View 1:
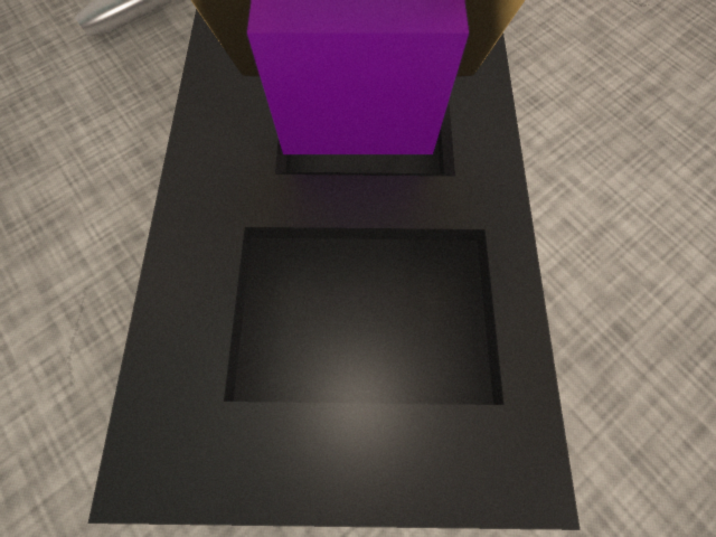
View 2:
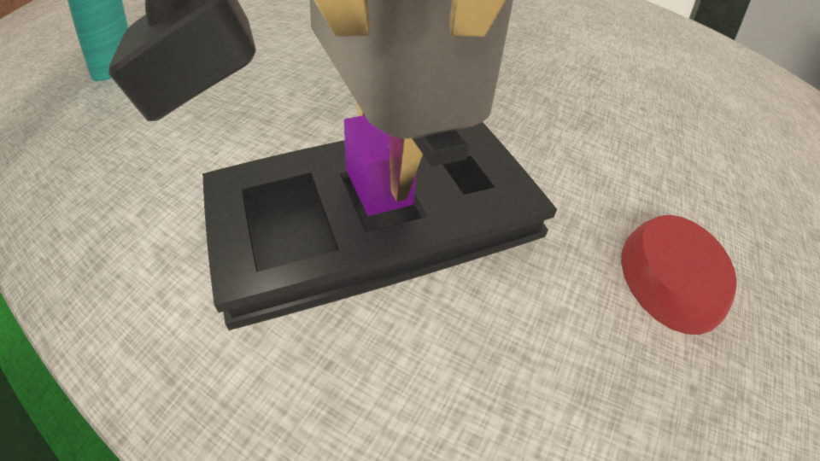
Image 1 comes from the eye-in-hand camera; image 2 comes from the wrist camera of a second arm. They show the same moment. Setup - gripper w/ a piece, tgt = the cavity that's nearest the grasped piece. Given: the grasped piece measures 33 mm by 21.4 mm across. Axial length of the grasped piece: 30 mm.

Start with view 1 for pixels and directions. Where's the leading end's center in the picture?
[357, 115]

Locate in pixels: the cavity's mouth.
[365, 122]

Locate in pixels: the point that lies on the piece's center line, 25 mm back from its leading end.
[357, 10]

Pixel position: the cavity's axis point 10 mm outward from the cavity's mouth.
[366, 90]

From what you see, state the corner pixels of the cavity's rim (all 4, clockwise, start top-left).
[291, 80], [439, 81], [446, 168], [284, 167]

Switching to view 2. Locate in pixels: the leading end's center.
[378, 186]

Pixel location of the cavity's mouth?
[381, 193]

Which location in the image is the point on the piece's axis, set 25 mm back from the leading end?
[379, 143]

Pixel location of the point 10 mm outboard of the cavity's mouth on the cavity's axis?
[381, 178]

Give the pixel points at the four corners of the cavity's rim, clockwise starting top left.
[344, 175], [393, 164], [422, 214], [368, 228]

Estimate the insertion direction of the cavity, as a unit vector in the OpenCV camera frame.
[-0.06, 0.66, 0.75]

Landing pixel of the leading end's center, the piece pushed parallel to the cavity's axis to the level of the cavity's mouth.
[378, 191]

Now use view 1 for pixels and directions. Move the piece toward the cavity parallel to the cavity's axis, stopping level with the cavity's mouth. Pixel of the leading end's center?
[357, 125]

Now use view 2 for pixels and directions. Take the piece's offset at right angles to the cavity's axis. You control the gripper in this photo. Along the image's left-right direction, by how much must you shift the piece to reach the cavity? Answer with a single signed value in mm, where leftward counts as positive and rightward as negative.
-1.6 mm

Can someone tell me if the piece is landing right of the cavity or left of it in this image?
It's landing left of it.

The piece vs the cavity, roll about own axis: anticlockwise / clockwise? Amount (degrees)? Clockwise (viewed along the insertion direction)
anticlockwise, 1 degree

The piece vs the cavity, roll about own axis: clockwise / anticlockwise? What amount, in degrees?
anticlockwise, 1 degree

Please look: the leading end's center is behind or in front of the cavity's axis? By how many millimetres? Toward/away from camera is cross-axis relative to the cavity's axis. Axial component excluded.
behind, 1.3 mm

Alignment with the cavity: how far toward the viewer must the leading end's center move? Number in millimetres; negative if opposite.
+1.3

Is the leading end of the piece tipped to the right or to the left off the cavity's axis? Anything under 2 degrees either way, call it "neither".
neither

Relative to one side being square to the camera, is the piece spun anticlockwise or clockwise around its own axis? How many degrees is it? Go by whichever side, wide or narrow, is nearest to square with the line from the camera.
anticlockwise, 20 degrees
